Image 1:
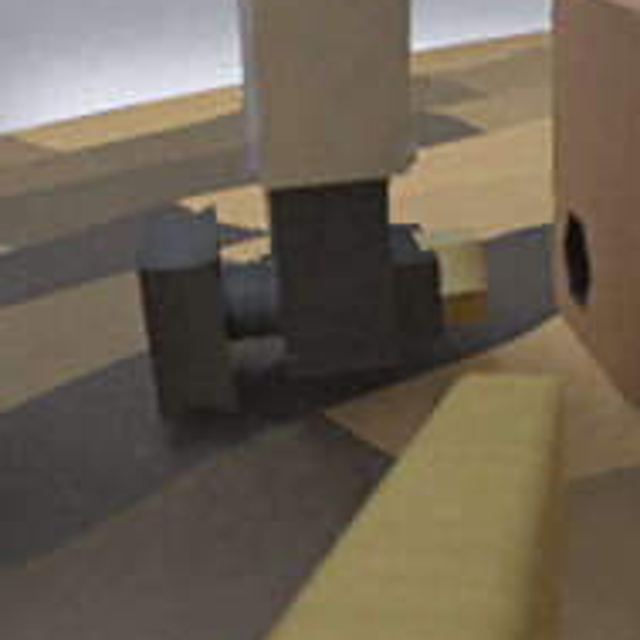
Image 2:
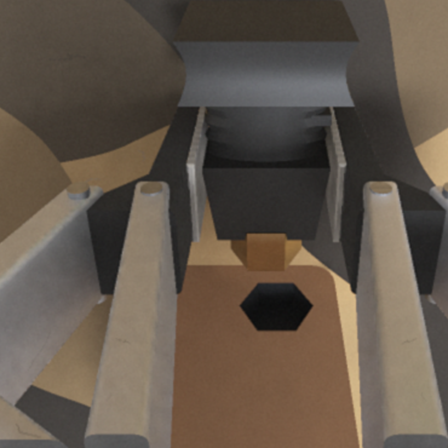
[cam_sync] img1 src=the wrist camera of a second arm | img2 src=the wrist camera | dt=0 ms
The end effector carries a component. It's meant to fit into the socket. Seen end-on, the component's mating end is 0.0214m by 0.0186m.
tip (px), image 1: (480, 272)
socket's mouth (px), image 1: (576, 260)
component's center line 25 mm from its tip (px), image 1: (368, 285)
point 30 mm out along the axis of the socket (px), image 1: (447, 275)
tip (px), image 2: (266, 251)
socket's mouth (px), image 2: (276, 305)
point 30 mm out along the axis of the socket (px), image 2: (277, 231)
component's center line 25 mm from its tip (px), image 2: (266, 181)
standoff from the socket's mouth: 23.2 mm
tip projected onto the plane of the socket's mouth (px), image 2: (266, 307)
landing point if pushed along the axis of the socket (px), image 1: (580, 261)
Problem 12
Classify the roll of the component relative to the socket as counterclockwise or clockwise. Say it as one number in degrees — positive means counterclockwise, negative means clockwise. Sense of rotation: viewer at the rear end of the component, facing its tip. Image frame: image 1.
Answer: 0.0
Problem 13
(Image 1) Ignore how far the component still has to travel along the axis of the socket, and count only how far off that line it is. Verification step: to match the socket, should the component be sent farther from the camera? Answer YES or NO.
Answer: YES
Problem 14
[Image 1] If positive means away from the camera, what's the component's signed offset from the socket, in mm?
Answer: -3.4 mm
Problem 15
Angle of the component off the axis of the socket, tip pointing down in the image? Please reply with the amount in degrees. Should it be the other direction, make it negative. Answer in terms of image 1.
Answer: 0.0
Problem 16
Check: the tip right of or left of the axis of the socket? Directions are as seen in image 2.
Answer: left
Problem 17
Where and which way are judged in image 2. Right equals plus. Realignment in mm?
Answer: 3.3 mm
